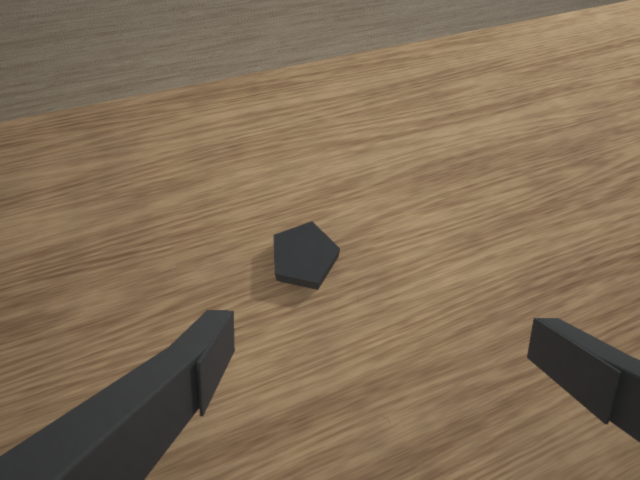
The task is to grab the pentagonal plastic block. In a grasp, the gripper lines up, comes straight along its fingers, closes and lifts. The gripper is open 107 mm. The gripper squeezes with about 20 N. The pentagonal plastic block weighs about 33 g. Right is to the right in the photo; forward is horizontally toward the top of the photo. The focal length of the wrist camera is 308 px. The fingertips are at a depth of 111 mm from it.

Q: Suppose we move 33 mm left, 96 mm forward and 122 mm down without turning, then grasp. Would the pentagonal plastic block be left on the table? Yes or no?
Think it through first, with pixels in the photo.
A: Open fingertips: (241, 248) and (366, 251)
Their height above the table: 12 mm
Way in: clear.
The fingers overlap it by 12 mm from their tips.
Width at the pads: 55 mm
Once gripped, the pads press on it about 5° from head-on.
Weight: about 33 g
Center of mass: (304, 255)
The pads can hold that.
Answer: No

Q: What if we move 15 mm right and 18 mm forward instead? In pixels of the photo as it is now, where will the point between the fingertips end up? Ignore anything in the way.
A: (416, 286)

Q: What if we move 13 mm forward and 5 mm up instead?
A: (382, 295)
